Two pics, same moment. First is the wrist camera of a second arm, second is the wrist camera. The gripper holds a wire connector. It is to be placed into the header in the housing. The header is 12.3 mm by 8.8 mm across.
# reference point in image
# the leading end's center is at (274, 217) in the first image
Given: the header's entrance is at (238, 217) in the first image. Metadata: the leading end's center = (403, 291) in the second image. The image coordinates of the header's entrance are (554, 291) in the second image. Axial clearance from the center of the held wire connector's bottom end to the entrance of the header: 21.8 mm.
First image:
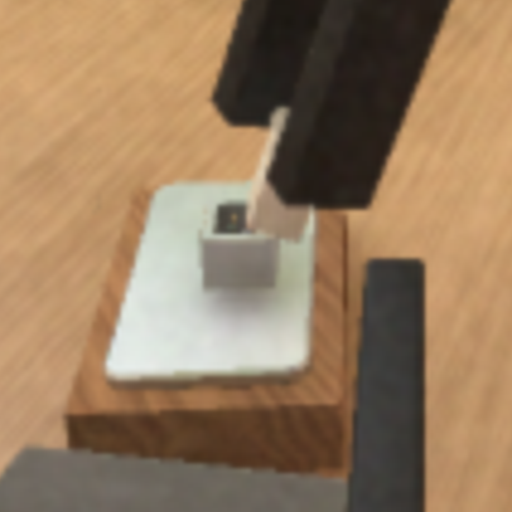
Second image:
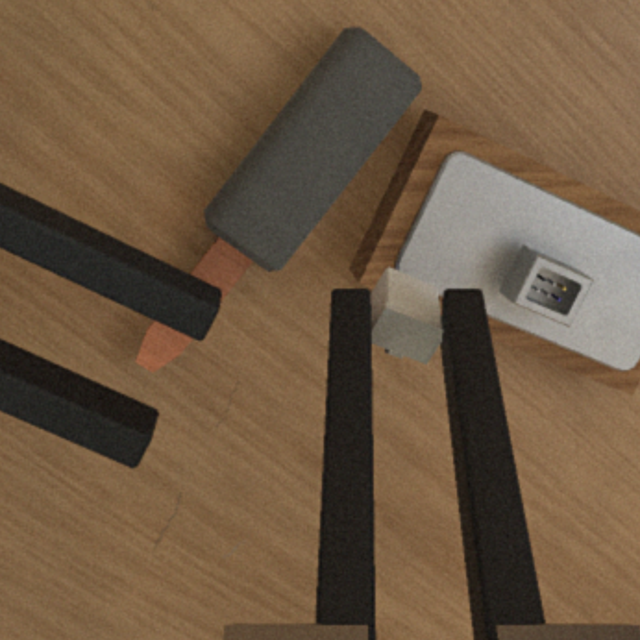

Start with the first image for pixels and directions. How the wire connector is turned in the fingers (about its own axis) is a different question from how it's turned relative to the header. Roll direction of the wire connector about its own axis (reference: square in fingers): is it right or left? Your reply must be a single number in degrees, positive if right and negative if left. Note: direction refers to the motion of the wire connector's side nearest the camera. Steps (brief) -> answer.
Across its leading end, its midline runs from (247, 209) to (300, 225)
Square in the fingers, that would run from (249, 216) to (298, 218)
So it's rolled about 26° left
So: -26
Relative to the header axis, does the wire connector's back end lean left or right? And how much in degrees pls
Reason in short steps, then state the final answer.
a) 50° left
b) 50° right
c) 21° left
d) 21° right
Leading end at (274, 217)
10 mm back along its center line: (294, 162)
If it were straight, that would be at (269, 157)
The difference has a component of 23.8 px right
At about 6.69 px/mm, that's 23.8 / 6.69 = 3.6 mm
Its back end leans asin(3.6 / 10) = 21° that way, so its leading end points left
So: d
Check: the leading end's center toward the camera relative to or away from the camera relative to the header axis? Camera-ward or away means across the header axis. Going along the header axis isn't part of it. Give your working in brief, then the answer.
The first image: leading end at (274, 217), header at (238, 217)
The second image: leading end at (403, 291), header at (554, 291)
Let g be the gap along the axis, d the offset away from the first image's camera, and s the offset to the right in the first image
s ≈ 5.9 mm
In the first image it looks -0.4 mm out along the axis: 0.89 g + 0.45 d - 0.01 s = -0.4
In the second image it looks -24.6 mm out along the axis: 0.48 g + 0.84 d + 0.26 s = -24.6
Solving: g = 21.6 mm, d = -43.4 mm
So: Toward
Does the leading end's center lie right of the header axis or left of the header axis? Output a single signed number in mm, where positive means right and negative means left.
5.9
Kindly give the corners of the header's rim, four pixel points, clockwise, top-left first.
(217, 203), (264, 202), (260, 232), (212, 234)
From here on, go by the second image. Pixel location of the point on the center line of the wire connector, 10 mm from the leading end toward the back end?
(405, 320)
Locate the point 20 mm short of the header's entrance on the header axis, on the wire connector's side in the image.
(589, 317)
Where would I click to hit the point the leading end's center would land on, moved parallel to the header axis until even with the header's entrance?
(380, 264)
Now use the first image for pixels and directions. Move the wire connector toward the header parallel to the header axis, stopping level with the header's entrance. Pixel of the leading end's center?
(282, 339)
